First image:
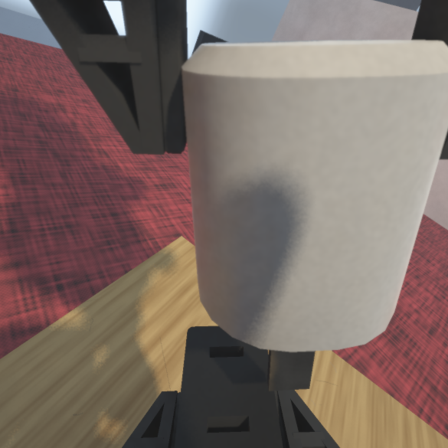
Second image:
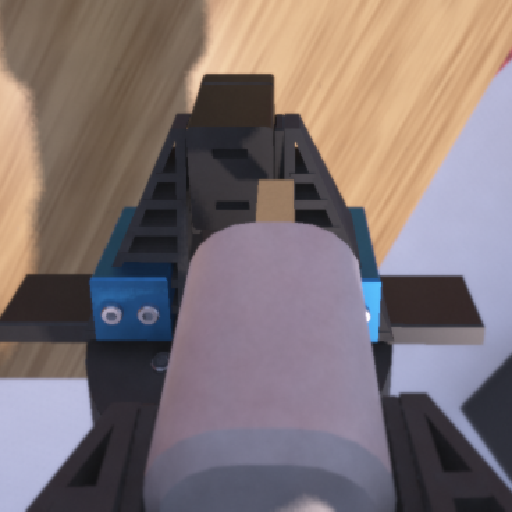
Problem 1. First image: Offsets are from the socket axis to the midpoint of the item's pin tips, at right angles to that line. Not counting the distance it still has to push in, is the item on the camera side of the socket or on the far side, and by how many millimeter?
On the far side, 1 mm.

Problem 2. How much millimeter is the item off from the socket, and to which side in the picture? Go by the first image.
9 mm to the right

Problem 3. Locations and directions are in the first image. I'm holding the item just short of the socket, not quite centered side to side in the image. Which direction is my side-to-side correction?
Leftward.
